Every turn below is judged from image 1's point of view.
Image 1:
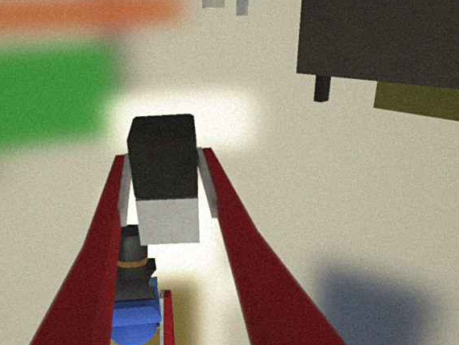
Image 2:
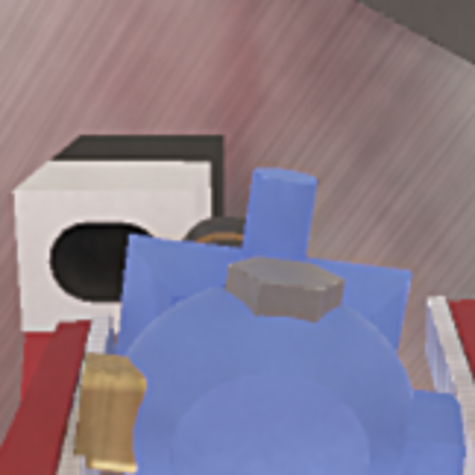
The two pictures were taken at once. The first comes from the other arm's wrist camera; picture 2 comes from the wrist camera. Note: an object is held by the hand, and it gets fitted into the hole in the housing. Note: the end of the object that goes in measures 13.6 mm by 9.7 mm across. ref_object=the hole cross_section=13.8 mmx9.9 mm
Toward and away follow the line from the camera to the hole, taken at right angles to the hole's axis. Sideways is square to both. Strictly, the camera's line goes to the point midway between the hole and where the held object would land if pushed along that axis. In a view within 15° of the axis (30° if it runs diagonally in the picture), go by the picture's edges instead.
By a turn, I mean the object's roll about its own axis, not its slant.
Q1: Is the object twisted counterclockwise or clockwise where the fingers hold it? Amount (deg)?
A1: counterclockwise, 11°
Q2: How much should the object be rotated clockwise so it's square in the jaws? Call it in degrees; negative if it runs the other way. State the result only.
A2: 11
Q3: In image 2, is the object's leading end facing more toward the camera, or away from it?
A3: away
